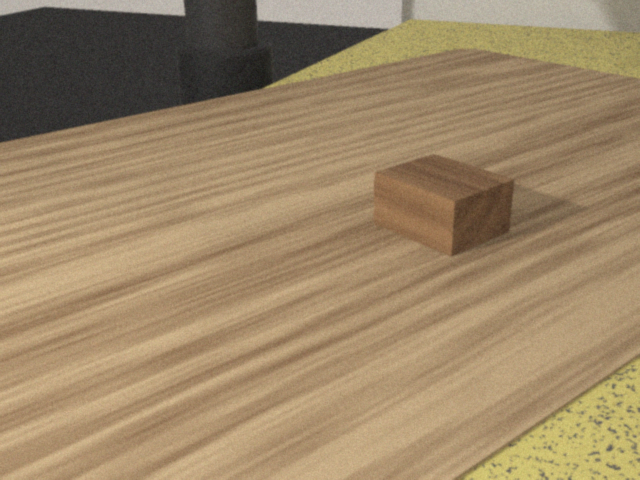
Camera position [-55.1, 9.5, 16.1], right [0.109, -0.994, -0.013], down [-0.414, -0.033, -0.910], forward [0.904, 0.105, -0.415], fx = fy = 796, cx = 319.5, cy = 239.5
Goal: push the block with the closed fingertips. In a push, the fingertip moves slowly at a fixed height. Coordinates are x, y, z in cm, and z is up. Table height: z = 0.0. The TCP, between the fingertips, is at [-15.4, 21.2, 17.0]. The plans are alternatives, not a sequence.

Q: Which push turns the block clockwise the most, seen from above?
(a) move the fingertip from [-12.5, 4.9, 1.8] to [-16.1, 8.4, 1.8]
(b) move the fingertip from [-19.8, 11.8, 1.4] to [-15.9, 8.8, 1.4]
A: (b)

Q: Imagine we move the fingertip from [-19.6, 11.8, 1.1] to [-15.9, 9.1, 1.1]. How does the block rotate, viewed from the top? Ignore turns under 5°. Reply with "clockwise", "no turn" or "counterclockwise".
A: clockwise

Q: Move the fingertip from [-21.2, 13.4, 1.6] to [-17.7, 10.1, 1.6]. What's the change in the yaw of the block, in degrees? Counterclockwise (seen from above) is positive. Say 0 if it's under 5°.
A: -20

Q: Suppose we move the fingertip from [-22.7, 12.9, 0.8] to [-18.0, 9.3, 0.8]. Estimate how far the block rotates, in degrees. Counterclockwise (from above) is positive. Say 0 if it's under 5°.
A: -19
